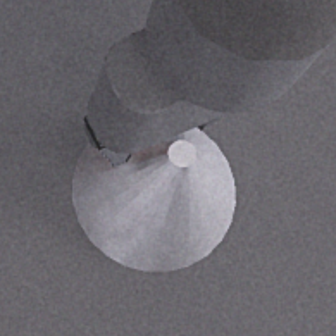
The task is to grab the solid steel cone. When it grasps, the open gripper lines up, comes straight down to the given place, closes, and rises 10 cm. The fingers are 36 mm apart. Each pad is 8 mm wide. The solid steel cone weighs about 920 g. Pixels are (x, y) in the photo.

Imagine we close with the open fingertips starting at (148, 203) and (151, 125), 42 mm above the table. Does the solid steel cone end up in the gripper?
No
